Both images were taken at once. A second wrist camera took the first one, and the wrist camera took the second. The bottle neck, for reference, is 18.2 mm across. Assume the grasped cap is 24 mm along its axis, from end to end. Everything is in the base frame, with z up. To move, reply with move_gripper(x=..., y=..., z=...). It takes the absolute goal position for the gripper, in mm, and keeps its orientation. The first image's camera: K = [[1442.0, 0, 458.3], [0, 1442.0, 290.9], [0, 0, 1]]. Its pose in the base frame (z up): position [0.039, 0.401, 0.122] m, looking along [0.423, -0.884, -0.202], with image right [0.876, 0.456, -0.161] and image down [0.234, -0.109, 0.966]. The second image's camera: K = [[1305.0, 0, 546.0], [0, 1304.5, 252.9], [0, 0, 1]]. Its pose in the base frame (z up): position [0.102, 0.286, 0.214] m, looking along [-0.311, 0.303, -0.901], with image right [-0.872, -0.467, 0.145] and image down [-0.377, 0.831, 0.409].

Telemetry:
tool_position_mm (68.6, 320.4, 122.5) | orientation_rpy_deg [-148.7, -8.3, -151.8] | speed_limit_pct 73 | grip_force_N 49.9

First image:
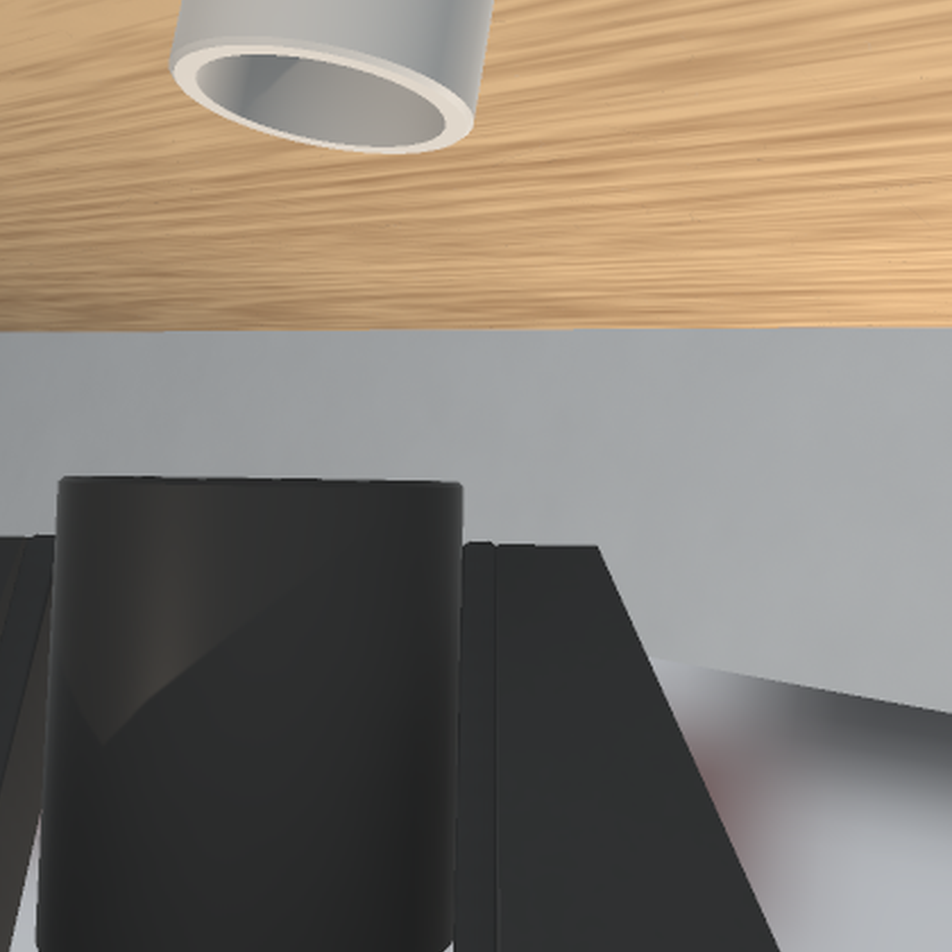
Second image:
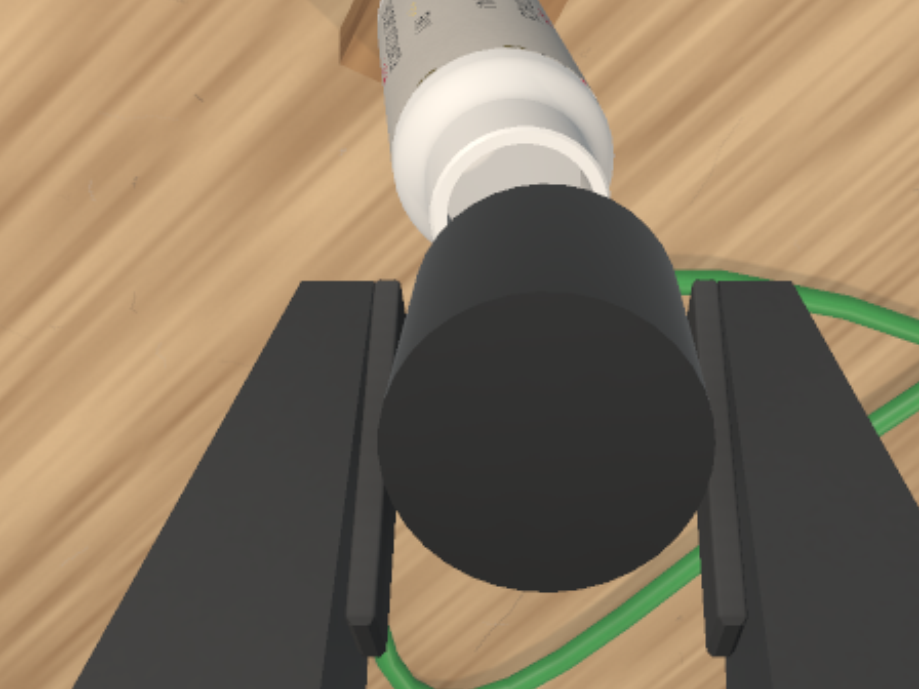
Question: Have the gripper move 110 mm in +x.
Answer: move_gripper(x=178.6, y=320.4, z=122.5)
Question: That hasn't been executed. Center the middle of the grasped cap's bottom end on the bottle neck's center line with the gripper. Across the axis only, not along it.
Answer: move_gripper(x=67.7, y=320.5, z=122.5)
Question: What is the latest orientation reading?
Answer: [-148.7, -8.3, -151.8]
